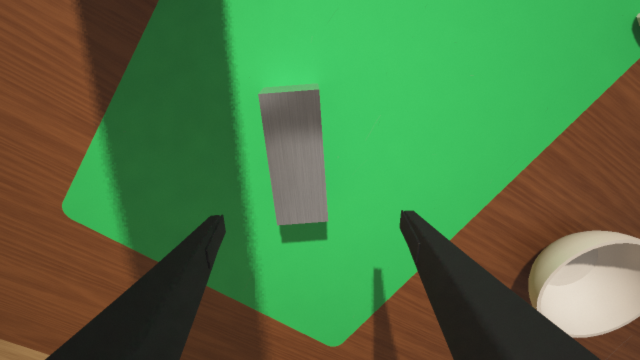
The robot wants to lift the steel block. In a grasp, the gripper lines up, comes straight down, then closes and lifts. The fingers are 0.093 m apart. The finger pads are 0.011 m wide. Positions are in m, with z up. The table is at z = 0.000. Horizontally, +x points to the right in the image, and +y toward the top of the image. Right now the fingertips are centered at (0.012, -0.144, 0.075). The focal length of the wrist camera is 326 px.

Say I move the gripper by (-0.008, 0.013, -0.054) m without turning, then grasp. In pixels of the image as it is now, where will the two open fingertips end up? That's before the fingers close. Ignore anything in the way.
(228, 162) and (369, 159)

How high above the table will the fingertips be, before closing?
0.021 m

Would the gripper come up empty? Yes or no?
No
